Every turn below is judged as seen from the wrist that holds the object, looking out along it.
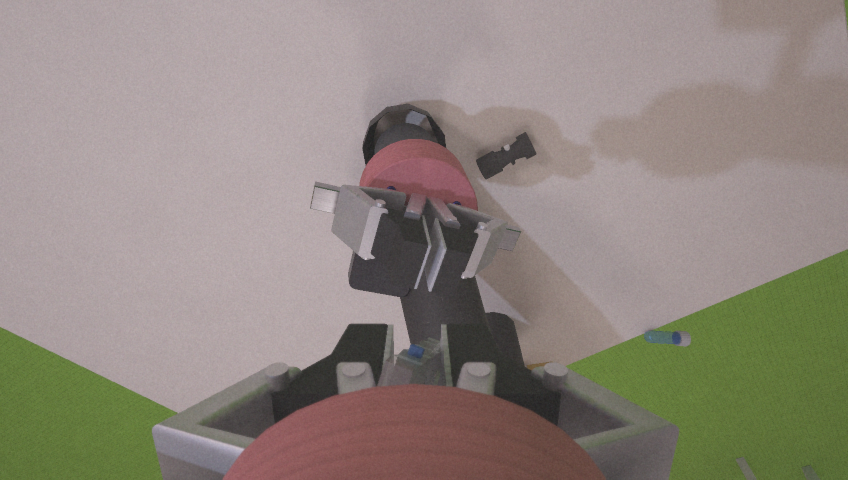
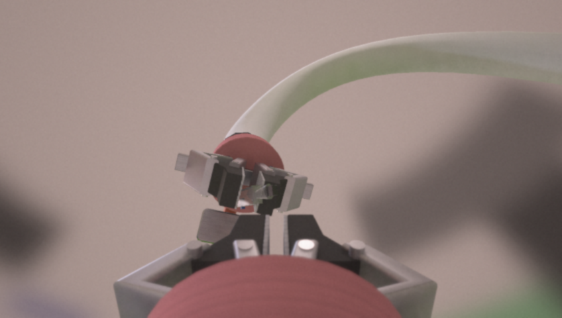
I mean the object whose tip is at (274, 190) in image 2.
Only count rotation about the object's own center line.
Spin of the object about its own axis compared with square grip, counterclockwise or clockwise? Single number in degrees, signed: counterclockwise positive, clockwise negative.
-18

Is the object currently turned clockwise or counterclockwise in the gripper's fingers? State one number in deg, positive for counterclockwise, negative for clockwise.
-18

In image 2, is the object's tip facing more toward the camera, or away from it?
toward
